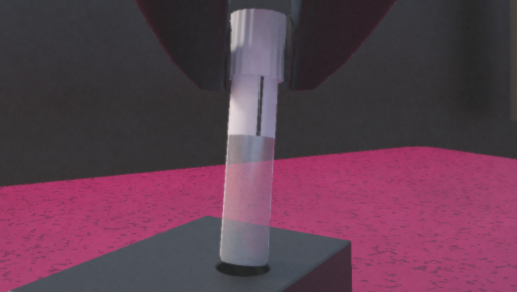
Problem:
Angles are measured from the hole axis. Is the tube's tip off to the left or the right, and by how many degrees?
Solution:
The left, 4°
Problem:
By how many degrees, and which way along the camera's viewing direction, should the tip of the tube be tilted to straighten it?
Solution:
11° away from the camera
